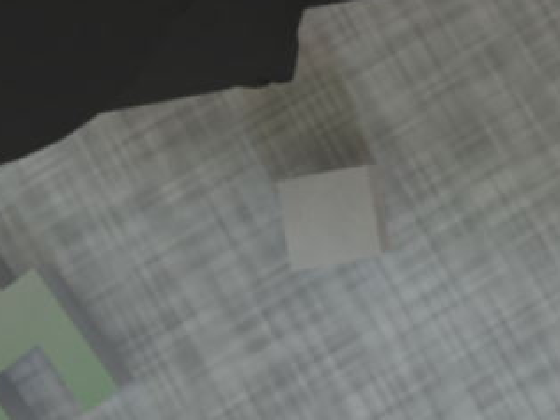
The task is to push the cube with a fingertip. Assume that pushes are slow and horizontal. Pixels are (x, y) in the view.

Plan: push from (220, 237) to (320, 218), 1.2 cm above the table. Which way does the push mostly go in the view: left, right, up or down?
right

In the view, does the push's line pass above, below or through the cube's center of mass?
Through it

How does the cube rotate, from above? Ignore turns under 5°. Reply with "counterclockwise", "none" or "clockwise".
none
